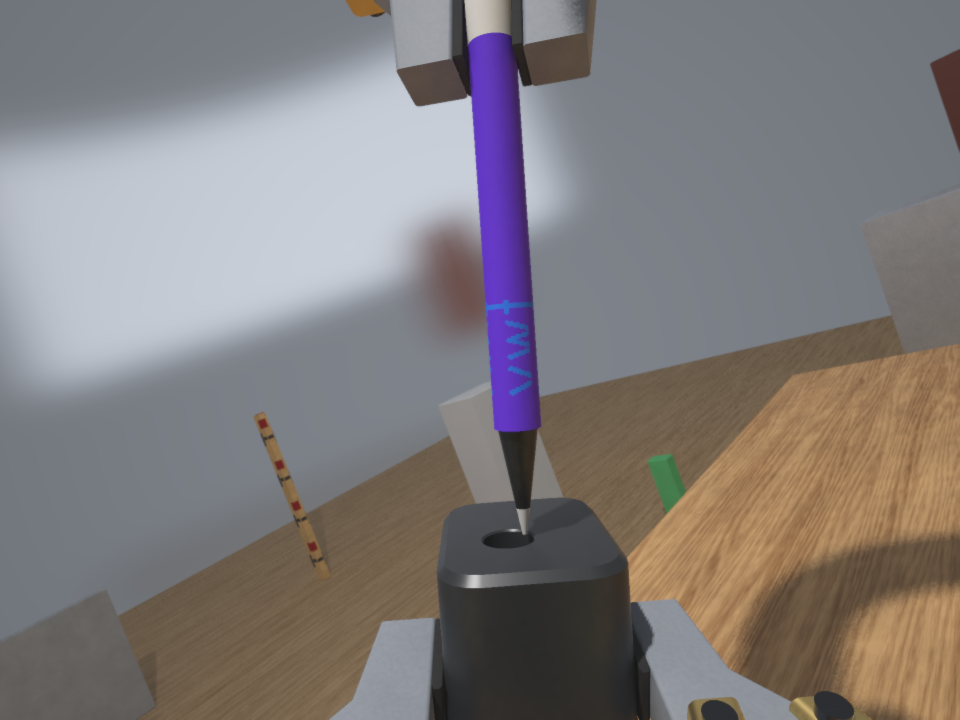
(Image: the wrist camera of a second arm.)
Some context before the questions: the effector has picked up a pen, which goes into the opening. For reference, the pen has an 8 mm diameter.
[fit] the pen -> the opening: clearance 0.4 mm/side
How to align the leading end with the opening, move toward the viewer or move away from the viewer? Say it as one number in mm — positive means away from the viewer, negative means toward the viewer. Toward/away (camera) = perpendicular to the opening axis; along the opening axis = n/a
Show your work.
Leading end at [524, 533], opening at [508, 538]
Gap along the axis ≈ 0.6 mm
Pushed straight in, it lands at [525, 537]
Its miss has a component of 0.3 px away from the viewer
Scale that way ≈ 2.07 px/mm
Offset = 0.3 / 2.07 = 0.1 mm
So: -0.1
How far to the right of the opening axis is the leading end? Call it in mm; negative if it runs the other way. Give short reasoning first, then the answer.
Leading end at [524, 533], opening at [508, 538]
Gap along the axis ≈ 0.6 mm
Pushed straight in, it lands at [525, 537]
Its miss has a component of 16.7 px to the right
Scale that way ≈ 5.84 px/mm
Offset = 16.7 / 5.84 = 2.9 mm
So: 2.9
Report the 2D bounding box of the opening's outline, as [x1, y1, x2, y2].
[483, 529, 534, 547]
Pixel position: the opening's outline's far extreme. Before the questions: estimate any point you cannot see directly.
[508, 529]
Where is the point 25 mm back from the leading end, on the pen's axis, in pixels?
[515, 388]
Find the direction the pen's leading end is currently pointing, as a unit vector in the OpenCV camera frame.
[0.07, 1.00, 0.04]
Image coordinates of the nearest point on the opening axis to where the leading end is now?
[508, 534]
